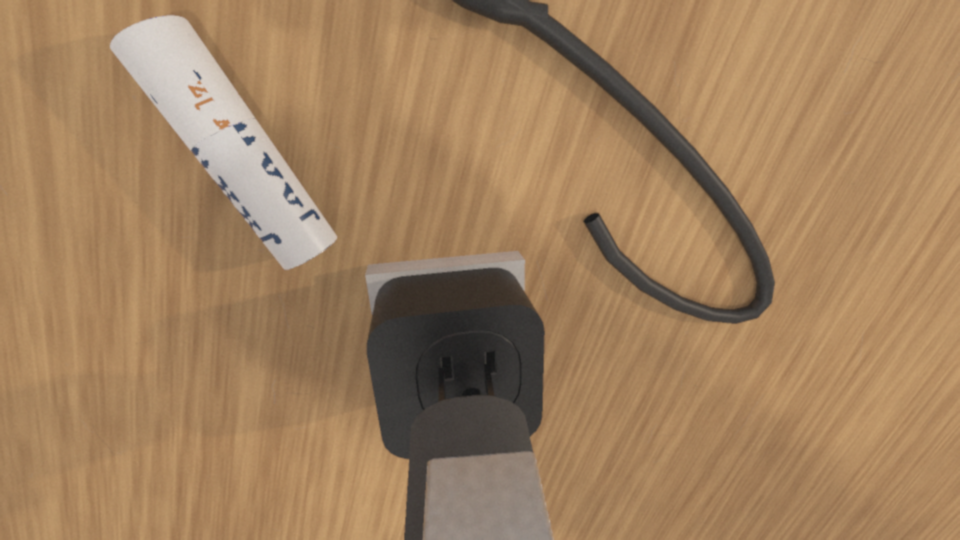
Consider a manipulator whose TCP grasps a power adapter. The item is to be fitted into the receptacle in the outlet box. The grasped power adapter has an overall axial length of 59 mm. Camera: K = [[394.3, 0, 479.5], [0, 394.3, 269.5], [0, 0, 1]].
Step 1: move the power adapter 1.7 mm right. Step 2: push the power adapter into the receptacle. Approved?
Not yet. Swing the power adapter's back end 5° right and 8° to the near side, pivoting on its tip. Then make that move, and slide it straight in.

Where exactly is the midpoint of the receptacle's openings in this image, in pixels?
(470, 380)

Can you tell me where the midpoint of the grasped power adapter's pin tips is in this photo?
(465, 385)

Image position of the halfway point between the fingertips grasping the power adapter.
(484, 535)

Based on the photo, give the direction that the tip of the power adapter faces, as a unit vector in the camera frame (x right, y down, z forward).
[-0.10, -0.51, 0.86]

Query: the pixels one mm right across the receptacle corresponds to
3.4

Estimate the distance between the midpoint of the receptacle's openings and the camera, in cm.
12.0 cm

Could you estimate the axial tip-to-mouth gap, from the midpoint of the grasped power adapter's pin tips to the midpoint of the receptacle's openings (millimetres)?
1.3 mm

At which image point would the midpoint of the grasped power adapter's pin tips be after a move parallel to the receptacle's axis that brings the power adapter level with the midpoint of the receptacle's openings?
(464, 382)

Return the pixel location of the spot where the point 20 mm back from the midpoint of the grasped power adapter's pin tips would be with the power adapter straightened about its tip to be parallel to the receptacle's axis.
(475, 438)
